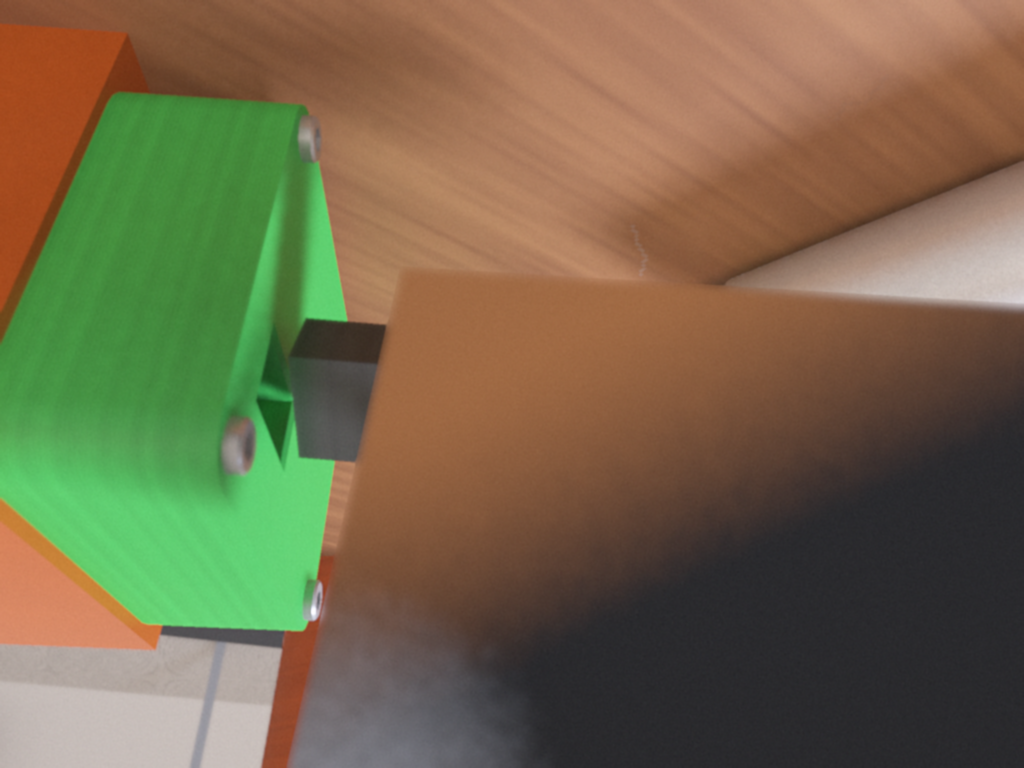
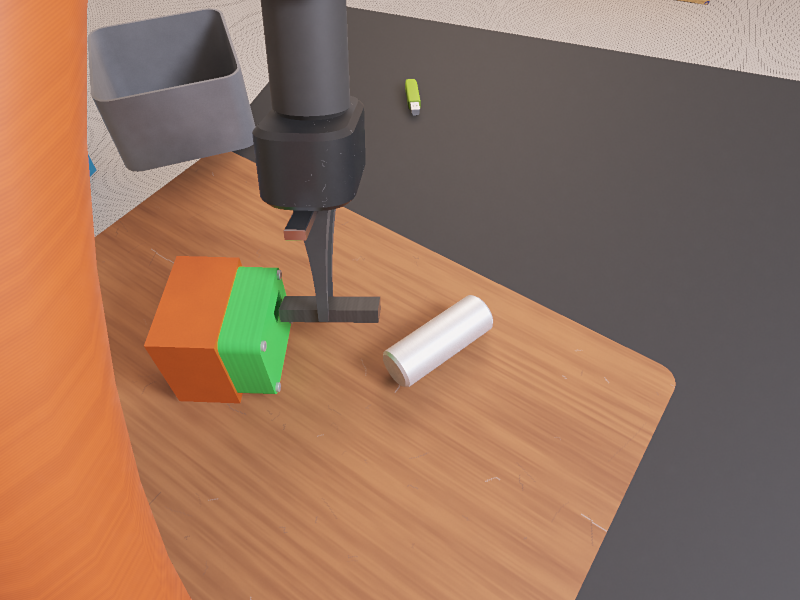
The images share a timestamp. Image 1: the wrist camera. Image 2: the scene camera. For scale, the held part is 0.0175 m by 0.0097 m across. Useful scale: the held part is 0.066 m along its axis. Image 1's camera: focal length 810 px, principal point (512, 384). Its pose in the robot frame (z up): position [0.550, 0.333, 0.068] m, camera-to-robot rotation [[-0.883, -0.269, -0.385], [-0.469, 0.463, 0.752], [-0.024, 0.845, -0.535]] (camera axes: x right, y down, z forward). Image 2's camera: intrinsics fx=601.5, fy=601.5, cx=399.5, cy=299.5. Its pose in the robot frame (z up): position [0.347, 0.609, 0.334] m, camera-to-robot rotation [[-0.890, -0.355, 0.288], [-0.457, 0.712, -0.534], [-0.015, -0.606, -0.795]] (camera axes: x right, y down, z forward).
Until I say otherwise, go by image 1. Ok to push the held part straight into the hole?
Not yet. Roll the held part 21° counterclockwise, as seen from its rear end. Move the held part 2 mm down in the image and 1 mm towards the camera. Then slide it straight in.
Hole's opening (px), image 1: (279, 400)
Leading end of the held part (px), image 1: (302, 388)
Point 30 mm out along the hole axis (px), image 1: (495, 412)
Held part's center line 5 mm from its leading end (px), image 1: (337, 391)
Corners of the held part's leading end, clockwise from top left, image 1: (305, 317), (314, 415), (298, 458), (288, 356)
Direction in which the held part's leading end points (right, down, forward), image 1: [-1.00, -0.08, -0.02]
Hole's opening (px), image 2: (277, 306)
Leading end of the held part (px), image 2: (282, 308)
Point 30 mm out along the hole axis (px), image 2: (322, 308)
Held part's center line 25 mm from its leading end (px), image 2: (319, 309)
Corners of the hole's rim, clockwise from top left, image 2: (278, 290), (281, 300), (277, 322), (274, 313)
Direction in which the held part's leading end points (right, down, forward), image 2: [-1.00, -0.01, 0.07]
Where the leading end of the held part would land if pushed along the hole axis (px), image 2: (278, 308)
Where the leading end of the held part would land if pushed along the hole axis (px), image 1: (282, 387)
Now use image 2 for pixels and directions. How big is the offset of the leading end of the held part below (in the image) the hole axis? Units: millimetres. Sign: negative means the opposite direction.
1
